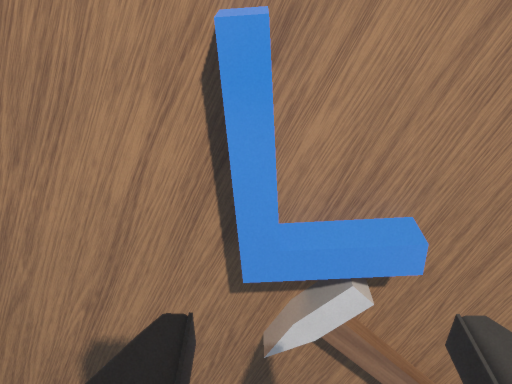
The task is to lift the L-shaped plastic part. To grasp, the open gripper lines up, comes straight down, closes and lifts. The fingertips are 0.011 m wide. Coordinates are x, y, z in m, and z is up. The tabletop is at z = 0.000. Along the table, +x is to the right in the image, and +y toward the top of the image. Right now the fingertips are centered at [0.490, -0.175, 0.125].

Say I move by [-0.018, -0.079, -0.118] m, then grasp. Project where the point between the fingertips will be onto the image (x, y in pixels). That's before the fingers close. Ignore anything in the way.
[254, 261]

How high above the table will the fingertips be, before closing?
0.007 m

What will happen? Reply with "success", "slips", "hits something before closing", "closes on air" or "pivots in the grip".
hits something before closing
